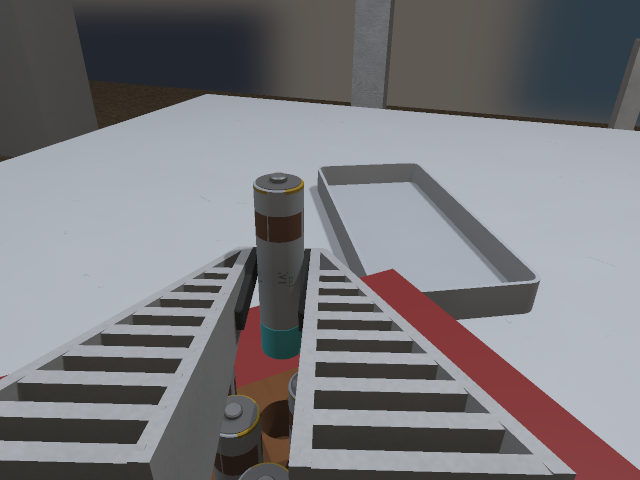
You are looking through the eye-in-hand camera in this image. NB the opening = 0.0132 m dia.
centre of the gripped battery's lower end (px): (282, 346)
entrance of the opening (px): (283, 418)
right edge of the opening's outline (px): (307, 417)
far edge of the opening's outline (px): (283, 400)
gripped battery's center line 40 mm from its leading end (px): (279, 198)
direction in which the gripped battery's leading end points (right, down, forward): [-0.02, 0.88, 0.47]
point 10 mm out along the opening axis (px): (282, 392)
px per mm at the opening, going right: 3.7
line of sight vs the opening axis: 41°
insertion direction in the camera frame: [-0.02, 0.88, 0.47]
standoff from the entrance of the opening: 24.2 mm
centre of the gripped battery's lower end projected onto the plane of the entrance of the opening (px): (284, 414)

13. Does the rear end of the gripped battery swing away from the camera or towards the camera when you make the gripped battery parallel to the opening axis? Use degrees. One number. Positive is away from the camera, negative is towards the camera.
0

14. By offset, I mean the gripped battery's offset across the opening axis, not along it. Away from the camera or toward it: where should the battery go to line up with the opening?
Toward it
